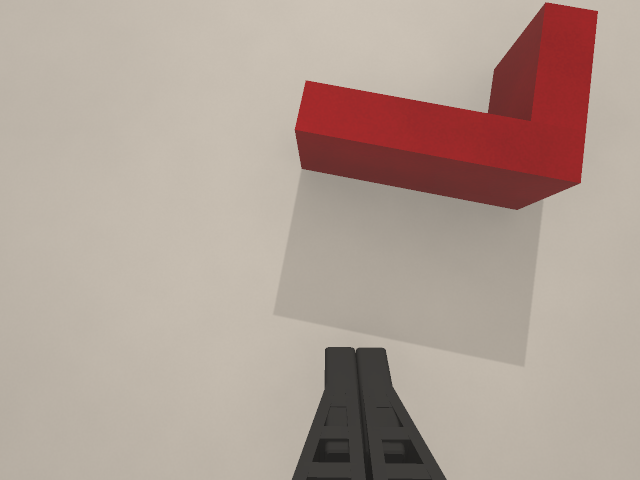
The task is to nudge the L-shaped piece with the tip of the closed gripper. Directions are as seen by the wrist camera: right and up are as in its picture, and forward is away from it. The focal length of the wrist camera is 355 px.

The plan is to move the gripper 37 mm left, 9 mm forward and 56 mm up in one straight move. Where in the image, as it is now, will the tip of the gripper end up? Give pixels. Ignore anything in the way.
(242, 192)

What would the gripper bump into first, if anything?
Nothing
